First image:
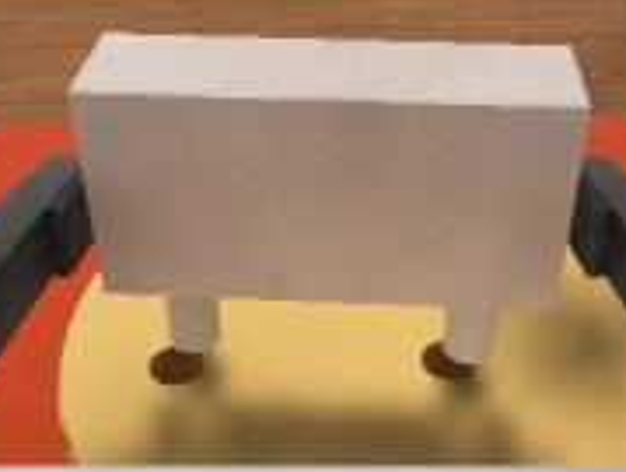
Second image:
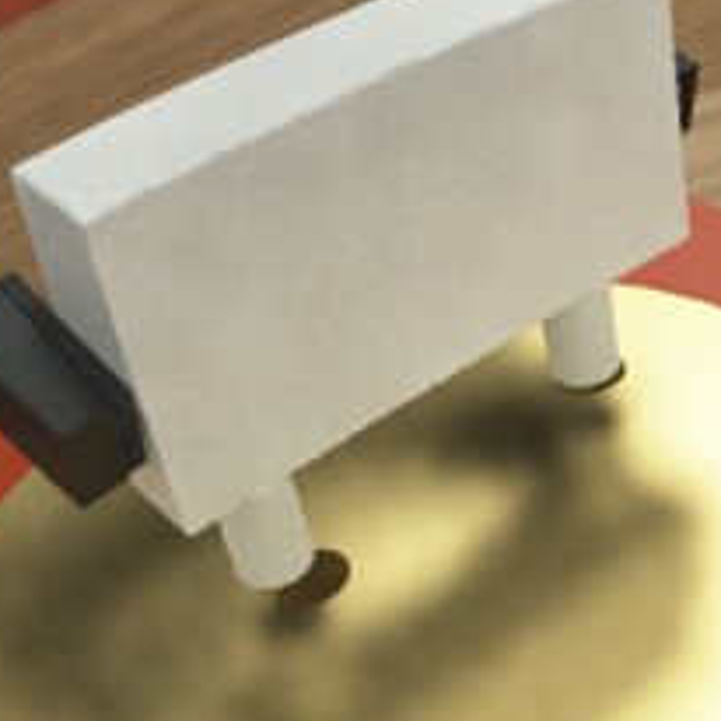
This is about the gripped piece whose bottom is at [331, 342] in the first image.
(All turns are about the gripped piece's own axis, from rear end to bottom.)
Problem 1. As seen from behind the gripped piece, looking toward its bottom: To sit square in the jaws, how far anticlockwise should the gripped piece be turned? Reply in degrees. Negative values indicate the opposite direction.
4
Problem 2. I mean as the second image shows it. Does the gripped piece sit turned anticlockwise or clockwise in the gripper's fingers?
clockwise
